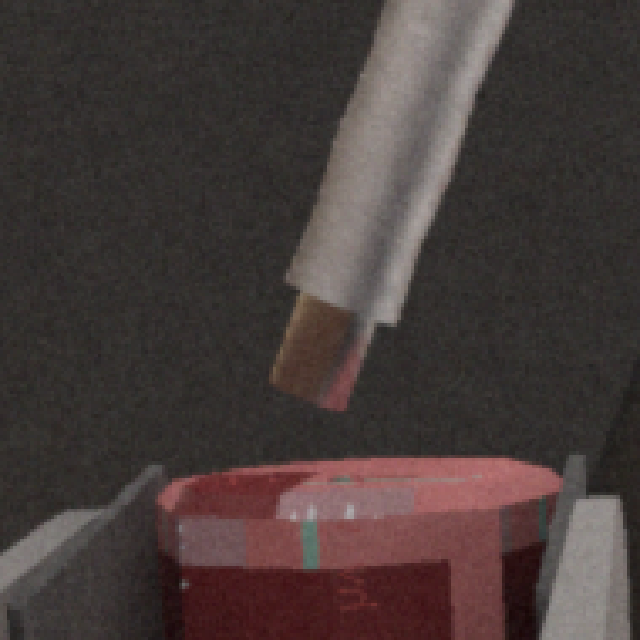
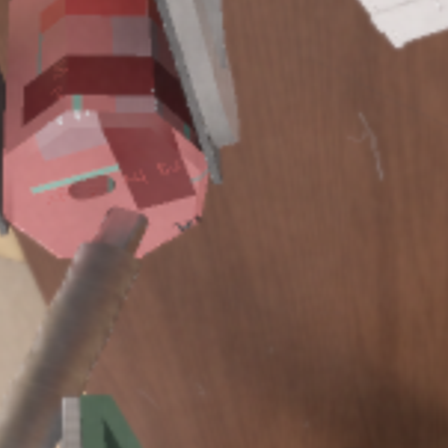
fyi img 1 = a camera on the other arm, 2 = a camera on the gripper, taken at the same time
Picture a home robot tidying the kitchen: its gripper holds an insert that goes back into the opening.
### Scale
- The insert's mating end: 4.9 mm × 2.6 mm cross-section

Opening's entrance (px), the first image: (372, 477)
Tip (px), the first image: (306, 396)
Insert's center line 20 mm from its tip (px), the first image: (424, 70)
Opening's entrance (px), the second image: (91, 187)
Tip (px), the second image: (128, 216)
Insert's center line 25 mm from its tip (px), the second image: (40, 402)
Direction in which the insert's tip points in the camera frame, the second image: [0.40, -0.78, 0.47]
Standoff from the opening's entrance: 5 mm
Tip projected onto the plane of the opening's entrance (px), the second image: (127, 185)
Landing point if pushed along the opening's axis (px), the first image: (310, 477)

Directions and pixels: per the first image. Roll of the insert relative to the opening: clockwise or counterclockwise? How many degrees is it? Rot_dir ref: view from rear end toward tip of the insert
Clockwise, 17 degrees

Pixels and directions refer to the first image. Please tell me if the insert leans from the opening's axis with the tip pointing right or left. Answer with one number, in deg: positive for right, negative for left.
-22

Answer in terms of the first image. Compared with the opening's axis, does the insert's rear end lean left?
No

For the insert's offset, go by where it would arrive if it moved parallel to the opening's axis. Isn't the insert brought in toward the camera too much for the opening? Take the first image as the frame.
No

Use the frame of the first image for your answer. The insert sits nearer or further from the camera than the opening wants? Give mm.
Further, 2 mm.

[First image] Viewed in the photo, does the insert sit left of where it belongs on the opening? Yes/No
Yes

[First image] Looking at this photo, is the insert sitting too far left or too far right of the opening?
It's sitting too far left.

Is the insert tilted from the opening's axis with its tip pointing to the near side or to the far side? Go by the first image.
Far side

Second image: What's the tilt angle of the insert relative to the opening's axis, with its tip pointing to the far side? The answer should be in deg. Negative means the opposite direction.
-5

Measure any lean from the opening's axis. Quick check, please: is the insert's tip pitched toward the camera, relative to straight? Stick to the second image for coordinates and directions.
Yes

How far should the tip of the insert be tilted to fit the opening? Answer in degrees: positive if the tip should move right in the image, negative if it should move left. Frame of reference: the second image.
-22°

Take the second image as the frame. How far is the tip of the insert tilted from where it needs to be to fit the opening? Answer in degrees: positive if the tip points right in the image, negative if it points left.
+22°
